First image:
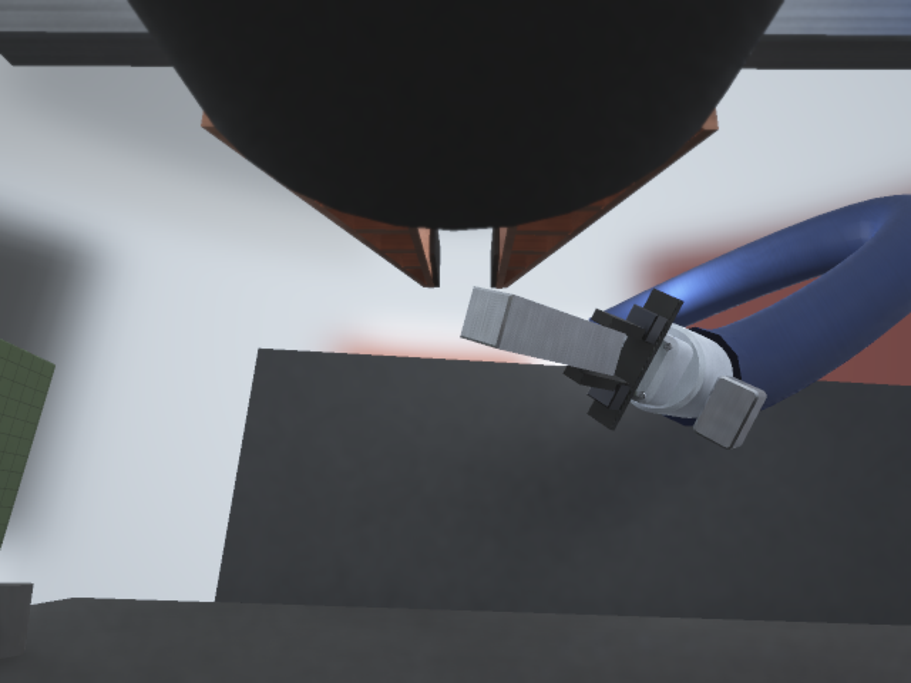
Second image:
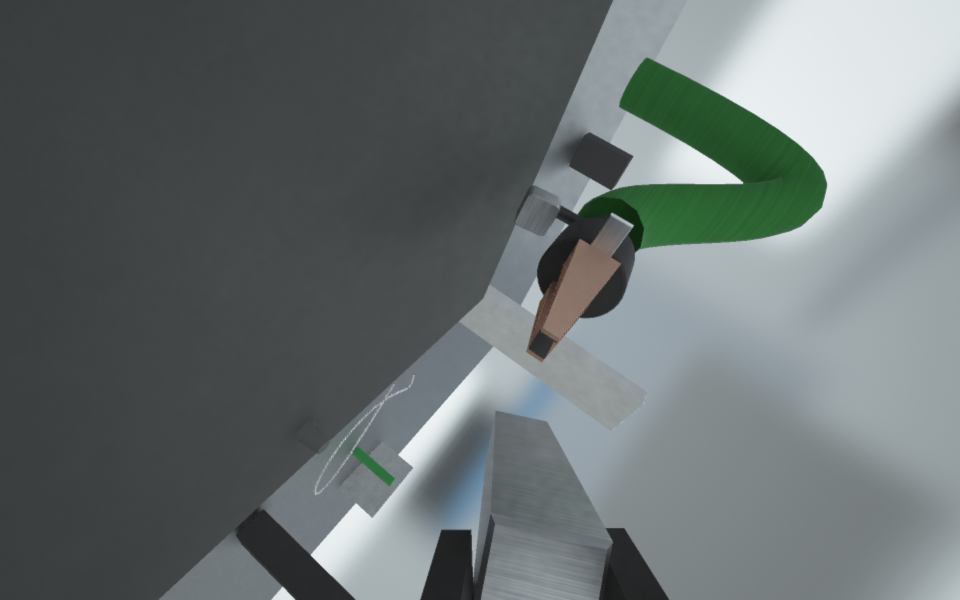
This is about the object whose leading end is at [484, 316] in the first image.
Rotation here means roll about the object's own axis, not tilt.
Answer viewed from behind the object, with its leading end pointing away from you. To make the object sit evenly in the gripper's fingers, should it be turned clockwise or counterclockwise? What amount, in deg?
counterclockwise, 13°
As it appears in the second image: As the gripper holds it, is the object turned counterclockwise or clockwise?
clockwise
